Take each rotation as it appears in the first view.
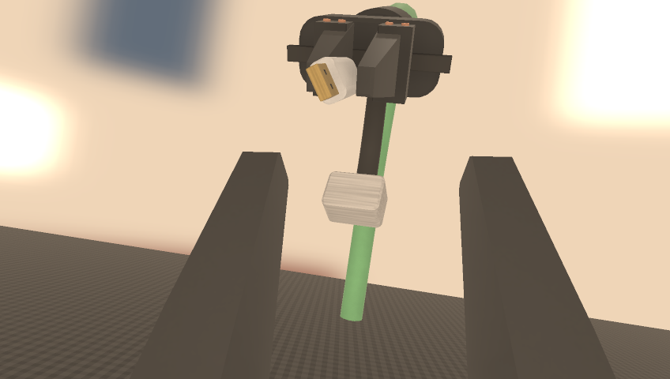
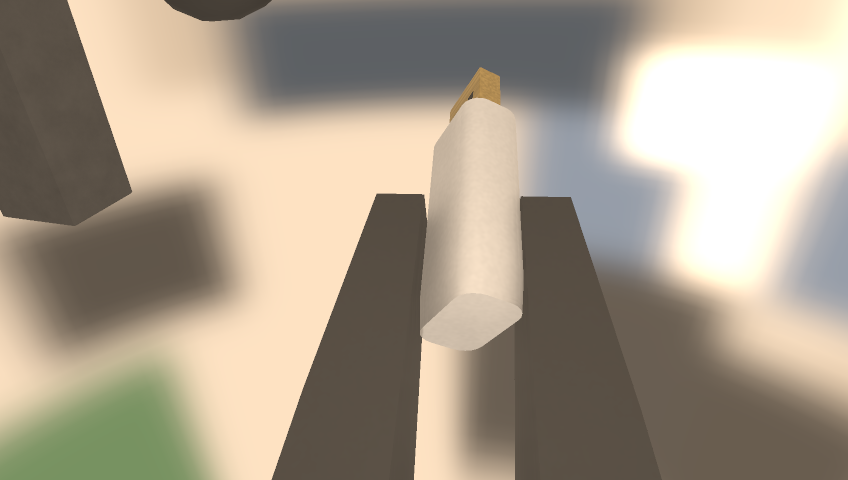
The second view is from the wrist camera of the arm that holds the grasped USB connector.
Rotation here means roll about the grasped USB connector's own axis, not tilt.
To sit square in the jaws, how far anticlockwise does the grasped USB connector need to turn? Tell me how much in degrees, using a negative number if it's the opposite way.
-29

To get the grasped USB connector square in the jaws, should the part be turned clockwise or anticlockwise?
clockwise

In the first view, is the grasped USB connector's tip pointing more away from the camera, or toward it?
toward
